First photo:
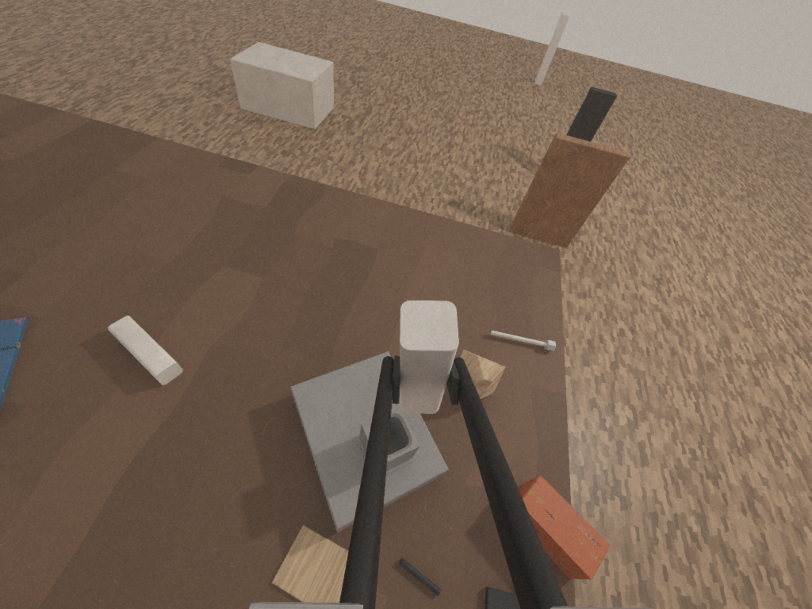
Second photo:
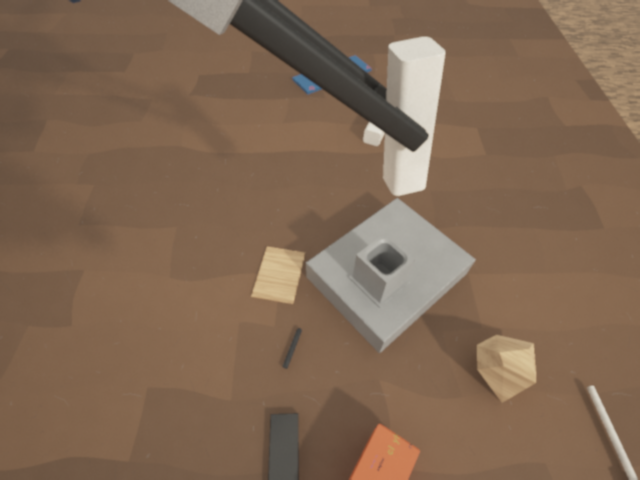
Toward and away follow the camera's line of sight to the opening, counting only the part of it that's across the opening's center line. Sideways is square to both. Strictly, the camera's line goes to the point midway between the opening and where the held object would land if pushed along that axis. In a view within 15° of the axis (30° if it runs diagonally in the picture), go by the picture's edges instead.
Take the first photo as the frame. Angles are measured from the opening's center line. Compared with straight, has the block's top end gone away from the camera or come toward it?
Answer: Toward

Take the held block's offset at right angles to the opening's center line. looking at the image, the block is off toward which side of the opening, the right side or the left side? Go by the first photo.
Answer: the right side

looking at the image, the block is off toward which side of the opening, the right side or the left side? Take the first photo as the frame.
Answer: the right side

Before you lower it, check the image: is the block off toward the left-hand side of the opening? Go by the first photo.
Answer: No

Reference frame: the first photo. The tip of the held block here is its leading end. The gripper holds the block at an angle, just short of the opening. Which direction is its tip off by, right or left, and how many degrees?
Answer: Right, 5.6 degrees

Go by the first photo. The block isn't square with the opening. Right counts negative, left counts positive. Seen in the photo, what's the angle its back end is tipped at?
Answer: 5.6°

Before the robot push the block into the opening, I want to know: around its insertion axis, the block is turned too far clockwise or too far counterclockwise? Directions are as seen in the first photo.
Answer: Too far clockwise

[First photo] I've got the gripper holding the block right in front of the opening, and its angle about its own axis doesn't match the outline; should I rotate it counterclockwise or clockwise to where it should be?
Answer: Rotate it 26.9° counterclockwise.

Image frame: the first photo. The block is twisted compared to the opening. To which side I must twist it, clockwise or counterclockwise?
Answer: Counterclockwise

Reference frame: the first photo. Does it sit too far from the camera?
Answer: No.

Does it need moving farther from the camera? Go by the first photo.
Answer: Yes.

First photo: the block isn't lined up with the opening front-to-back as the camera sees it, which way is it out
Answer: forward, toward the camera
